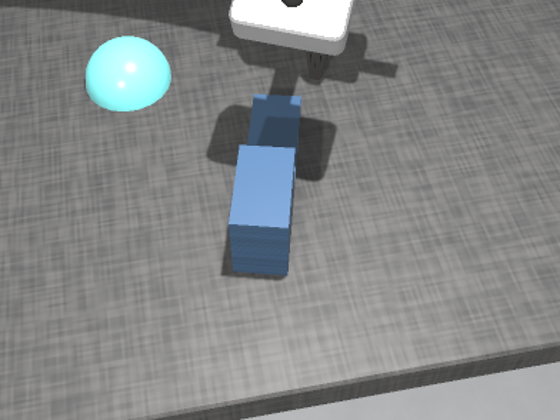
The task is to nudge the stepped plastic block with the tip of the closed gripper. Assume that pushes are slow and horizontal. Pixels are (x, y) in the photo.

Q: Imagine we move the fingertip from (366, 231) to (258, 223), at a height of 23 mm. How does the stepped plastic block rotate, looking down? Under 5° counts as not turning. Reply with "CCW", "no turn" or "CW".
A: CW
